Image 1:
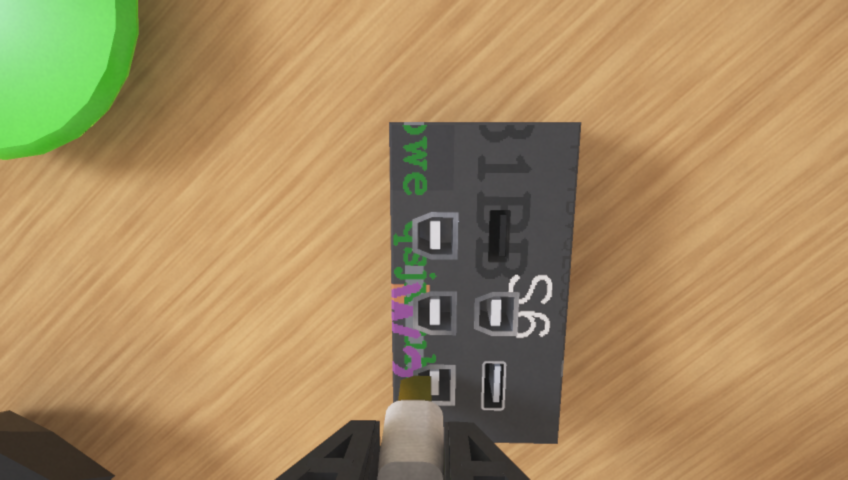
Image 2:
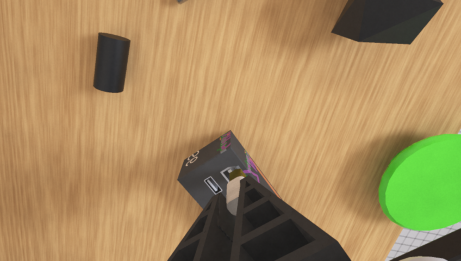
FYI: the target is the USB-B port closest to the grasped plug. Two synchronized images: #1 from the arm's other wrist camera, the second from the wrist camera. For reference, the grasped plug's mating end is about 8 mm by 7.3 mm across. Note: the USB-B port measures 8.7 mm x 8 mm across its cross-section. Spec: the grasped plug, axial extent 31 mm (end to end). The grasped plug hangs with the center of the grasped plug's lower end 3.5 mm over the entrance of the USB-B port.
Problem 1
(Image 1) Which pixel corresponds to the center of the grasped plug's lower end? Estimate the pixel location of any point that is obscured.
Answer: (416, 390)

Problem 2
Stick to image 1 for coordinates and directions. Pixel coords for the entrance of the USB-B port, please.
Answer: (434, 385)

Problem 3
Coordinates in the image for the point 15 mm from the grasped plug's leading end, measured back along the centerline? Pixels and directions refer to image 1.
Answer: (413, 429)

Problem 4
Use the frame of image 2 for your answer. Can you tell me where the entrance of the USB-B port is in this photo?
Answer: (231, 174)

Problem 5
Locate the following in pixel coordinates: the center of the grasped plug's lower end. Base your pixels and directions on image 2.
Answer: (238, 174)

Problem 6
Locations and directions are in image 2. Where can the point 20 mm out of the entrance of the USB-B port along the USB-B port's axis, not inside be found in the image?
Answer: (232, 192)

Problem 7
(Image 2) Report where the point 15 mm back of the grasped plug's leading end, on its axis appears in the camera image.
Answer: (238, 188)

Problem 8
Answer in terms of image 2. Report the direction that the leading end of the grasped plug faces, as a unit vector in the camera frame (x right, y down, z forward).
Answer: [0.02, -0.36, 0.93]

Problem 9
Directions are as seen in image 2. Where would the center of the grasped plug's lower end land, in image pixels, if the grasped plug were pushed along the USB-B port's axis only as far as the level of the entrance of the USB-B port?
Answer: (237, 171)

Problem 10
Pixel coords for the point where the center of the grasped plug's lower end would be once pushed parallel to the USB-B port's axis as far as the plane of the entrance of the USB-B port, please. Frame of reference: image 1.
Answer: (416, 382)

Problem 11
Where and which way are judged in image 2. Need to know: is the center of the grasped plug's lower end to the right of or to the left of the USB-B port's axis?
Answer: Right

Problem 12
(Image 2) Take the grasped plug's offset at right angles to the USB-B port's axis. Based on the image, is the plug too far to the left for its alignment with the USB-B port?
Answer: No

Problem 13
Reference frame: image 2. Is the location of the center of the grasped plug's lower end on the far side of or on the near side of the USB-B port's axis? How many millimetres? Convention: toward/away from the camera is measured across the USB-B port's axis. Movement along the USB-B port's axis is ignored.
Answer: Near side, 2 mm

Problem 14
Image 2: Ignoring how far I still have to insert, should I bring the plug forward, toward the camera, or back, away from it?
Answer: I should bring it back.
